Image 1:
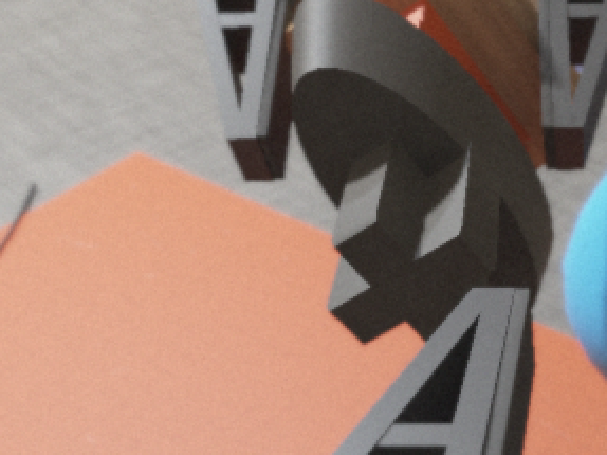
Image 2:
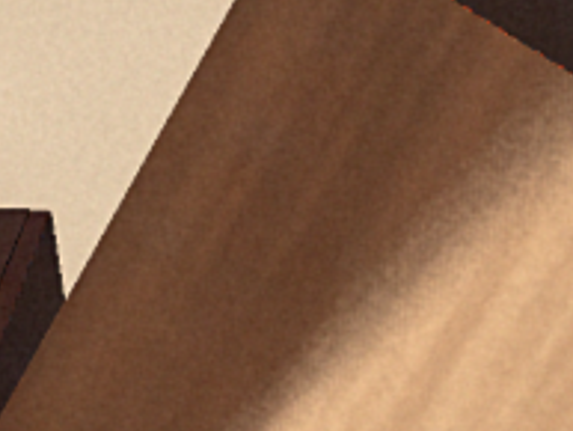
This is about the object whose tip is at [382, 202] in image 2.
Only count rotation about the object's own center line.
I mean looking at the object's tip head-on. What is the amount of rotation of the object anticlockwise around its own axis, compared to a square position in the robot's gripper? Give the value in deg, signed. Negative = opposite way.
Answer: 31

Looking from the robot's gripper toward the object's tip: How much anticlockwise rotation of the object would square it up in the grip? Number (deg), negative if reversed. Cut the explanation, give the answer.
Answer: 31

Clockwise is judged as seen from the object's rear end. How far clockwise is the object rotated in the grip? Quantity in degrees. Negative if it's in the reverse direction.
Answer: 31

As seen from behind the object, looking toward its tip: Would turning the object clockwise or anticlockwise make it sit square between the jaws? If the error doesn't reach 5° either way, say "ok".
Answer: Anticlockwise
